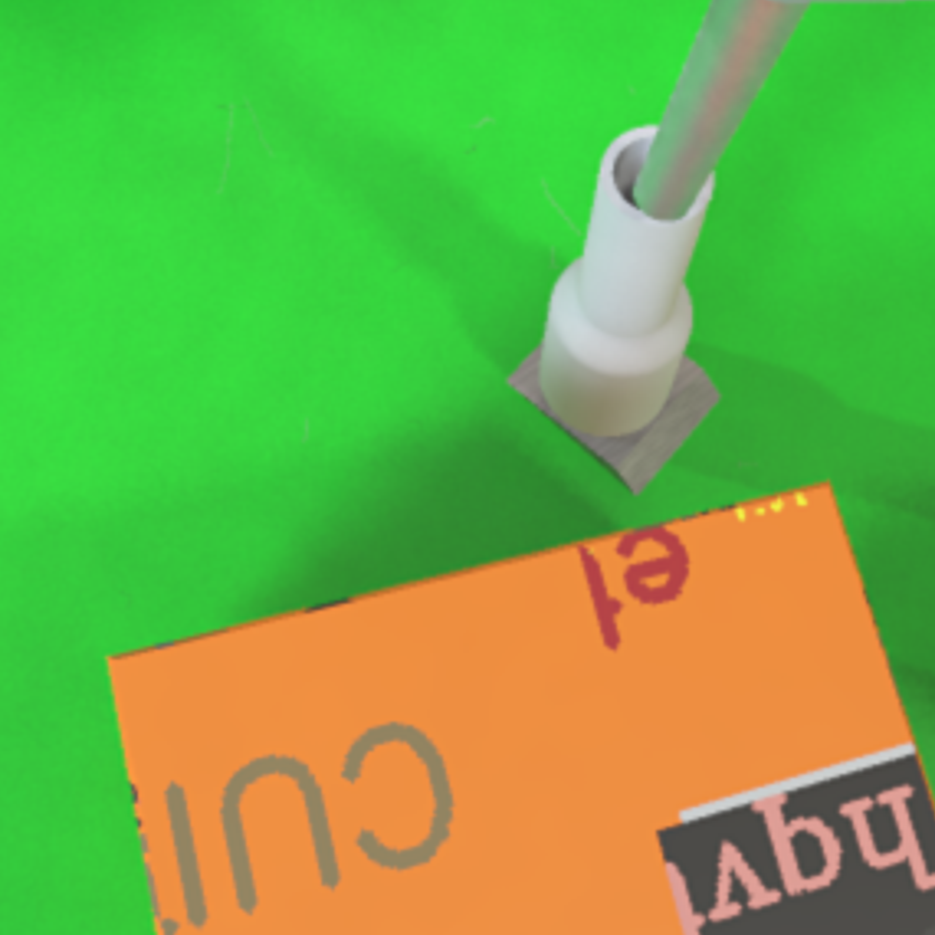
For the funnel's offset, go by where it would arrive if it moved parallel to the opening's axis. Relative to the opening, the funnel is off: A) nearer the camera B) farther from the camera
A
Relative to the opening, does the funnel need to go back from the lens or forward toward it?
Back from the lens, 4.8 mm.
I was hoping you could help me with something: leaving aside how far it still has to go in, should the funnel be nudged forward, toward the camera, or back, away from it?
back
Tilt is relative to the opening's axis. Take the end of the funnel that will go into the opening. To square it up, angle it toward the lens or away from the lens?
Away from the lens
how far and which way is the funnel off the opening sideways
1.2 mm right
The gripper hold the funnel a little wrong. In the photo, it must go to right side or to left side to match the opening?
Left side
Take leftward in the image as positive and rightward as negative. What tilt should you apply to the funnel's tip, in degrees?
-6°
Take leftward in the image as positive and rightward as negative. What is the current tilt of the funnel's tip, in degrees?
6°
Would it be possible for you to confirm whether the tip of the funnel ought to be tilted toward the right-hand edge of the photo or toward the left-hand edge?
It ought to be tilted toward the right-hand edge.
